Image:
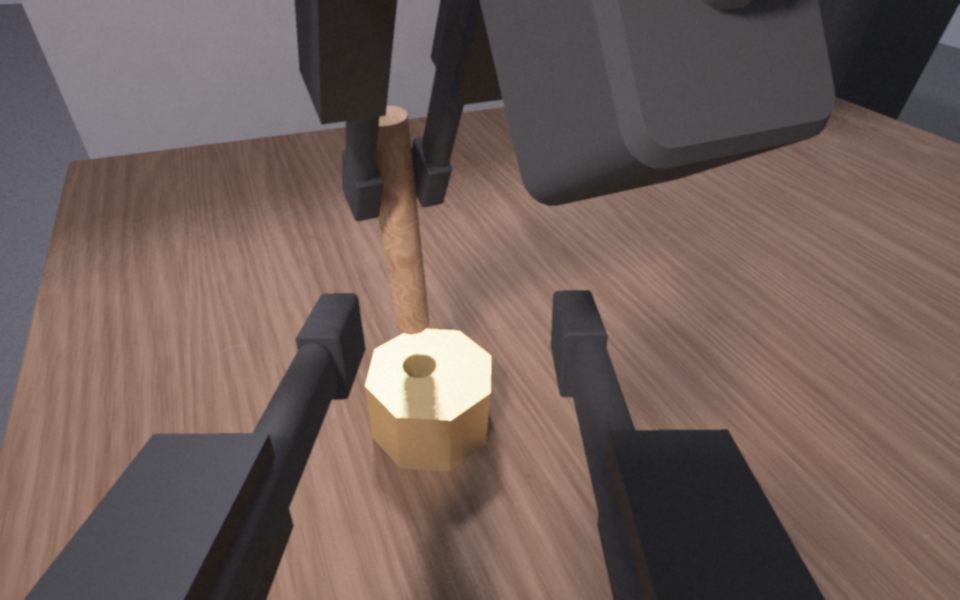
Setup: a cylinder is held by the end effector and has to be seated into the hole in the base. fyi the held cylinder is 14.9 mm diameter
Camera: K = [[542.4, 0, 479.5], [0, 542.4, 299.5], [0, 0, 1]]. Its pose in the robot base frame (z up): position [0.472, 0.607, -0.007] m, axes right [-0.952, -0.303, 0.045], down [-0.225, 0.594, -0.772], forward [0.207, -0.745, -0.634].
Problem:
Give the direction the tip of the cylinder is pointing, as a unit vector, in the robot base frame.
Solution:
[-0.03, -0.08, -1.00]
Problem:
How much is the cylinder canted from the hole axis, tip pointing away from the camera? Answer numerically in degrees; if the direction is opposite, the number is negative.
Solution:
3
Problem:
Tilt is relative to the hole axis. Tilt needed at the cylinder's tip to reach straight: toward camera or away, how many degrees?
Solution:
Toward, 3°
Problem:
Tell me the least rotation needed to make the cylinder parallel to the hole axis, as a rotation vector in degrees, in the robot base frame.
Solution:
[4, -2, 0]
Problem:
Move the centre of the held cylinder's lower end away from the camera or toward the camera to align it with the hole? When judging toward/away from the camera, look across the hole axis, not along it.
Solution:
Toward
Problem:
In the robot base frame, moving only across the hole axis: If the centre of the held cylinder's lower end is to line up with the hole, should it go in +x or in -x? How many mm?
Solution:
-x, 4.1 mm
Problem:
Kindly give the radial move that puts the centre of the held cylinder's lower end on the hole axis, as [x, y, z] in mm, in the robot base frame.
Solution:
[-4.1, 3.8, 0.0]
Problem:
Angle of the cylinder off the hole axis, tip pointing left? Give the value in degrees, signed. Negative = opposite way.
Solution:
-4
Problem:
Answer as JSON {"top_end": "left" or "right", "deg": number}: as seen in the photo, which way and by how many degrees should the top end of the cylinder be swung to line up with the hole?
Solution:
{"top_end": "right", "deg": 4}
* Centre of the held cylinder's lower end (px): (412, 322)
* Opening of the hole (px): (419, 365)
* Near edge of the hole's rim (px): (420, 377)
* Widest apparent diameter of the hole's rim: 33 px
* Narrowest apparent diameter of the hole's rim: 24 px
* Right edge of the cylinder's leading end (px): (429, 321)
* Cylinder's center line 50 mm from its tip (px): (400, 230)
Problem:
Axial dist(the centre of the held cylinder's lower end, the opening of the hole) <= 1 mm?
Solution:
No
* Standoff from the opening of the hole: 22.0 mm
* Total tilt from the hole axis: 5°
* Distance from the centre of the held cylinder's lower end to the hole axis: 5.6 mm
